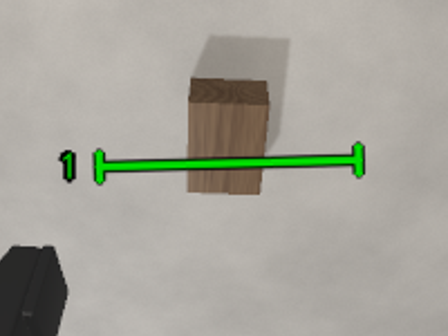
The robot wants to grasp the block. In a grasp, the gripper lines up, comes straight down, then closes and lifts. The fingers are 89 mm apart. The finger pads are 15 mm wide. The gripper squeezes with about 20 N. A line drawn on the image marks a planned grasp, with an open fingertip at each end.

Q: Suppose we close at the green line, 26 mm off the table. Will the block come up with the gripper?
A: No.
